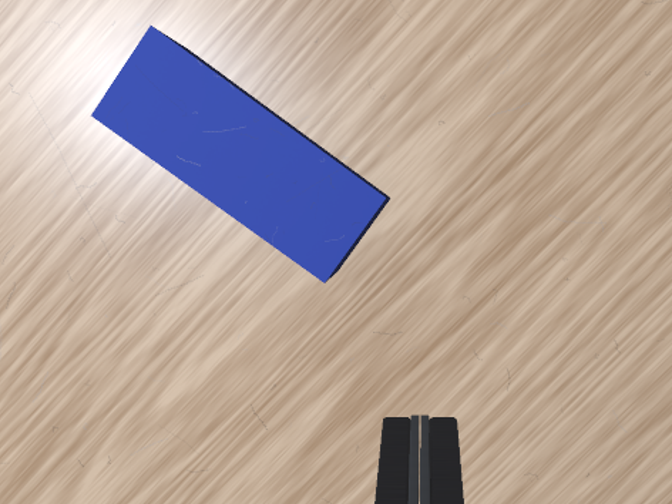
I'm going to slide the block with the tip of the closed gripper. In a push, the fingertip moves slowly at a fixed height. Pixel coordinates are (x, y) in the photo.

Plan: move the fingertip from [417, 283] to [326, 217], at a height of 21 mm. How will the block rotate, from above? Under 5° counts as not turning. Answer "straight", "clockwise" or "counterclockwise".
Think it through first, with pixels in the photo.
In the photo, it goes mostly left.
The center of mass is at [253, 160]. Projected to the push's height, it's at [245, 158].
The push's line passes through the center of mass.
Pushing left, through the center of mass, slides it with almost no turn.
Answer: straight
